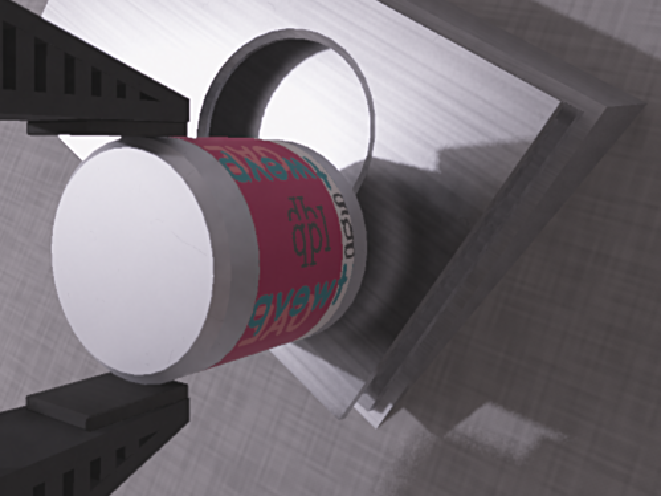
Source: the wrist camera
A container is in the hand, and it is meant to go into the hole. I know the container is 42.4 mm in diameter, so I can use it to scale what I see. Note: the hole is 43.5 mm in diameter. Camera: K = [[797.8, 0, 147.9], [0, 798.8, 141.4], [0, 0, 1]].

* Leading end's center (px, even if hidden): (280, 237)
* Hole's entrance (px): (277, 133)
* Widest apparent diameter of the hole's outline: 195 px
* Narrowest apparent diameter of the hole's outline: 162 px
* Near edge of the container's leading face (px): (362, 251)
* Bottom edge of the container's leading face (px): (276, 326)
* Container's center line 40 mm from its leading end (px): (155, 255)
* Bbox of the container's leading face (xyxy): [211, 148, 362, 327]
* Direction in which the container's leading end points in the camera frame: [0.68, 0.01, 0.73]
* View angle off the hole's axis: 35°
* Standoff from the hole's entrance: 3.2 mm
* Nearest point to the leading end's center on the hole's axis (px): (269, 131)
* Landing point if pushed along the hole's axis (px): (289, 237)
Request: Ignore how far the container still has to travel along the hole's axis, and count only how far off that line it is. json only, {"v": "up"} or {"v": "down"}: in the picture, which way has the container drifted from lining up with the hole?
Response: {"v": "down"}
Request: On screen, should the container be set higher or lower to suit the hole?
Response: higher
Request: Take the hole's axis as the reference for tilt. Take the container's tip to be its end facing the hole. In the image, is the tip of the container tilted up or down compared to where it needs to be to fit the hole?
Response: up
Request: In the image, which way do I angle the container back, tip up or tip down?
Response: Tip down
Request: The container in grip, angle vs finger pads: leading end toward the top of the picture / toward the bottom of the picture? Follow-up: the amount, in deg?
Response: 0°
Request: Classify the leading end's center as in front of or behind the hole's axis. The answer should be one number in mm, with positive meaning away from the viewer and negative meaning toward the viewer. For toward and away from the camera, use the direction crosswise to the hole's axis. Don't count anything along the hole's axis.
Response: -5.9
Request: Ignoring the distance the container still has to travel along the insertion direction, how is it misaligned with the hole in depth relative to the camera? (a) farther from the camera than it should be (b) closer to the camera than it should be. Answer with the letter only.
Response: b
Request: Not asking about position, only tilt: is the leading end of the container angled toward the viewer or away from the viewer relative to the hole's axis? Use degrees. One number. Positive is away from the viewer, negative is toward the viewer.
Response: 1
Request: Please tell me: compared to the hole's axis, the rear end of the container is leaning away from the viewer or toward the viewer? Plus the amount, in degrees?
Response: Toward, 1°
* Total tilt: 5°
